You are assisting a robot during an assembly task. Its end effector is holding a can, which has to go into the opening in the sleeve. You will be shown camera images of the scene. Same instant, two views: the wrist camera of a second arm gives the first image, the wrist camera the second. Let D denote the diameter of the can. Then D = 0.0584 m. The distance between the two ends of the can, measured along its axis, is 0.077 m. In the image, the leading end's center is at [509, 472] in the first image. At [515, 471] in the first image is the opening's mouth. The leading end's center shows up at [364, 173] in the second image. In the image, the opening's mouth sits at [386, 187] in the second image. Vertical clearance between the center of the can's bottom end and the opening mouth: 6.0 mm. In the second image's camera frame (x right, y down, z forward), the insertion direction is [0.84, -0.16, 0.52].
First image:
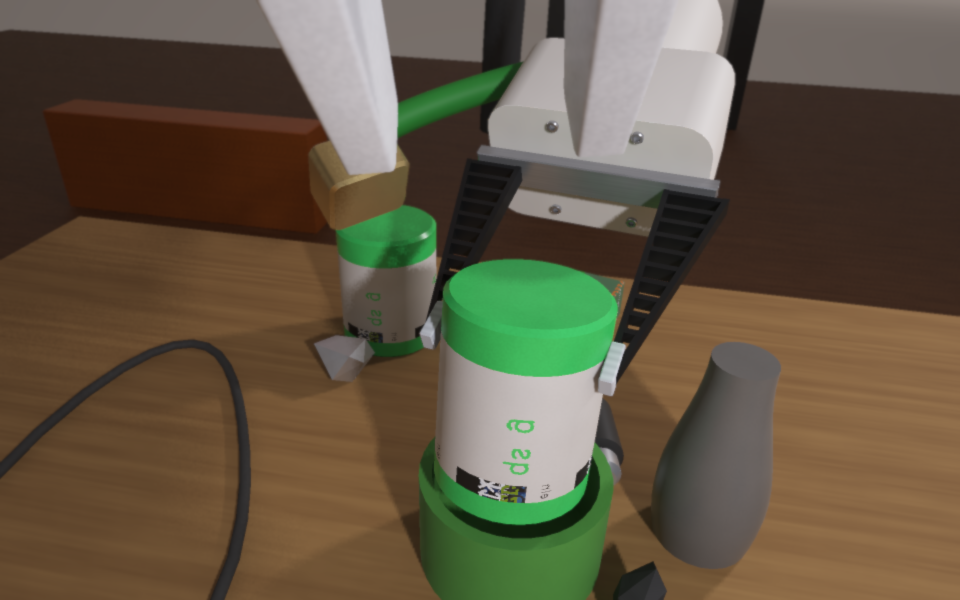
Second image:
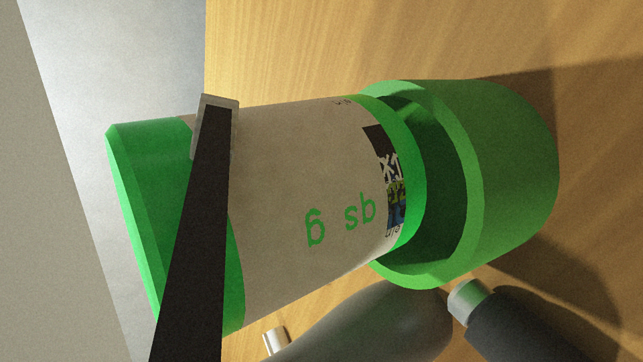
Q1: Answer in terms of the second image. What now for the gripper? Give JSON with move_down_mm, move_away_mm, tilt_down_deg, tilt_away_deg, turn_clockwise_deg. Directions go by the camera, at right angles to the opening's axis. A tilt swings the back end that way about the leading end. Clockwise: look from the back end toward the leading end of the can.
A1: {"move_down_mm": 6.7, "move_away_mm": -3.6, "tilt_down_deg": -5, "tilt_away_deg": 2, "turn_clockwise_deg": 0}
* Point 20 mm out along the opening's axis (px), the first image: [518, 432]
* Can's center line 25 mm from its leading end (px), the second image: [309, 190]
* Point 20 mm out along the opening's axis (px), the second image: [343, 197]
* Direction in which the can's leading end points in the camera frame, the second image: [0.80, -0.24, 0.55]
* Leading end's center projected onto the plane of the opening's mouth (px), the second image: [376, 171]
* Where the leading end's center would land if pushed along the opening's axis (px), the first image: [509, 483]
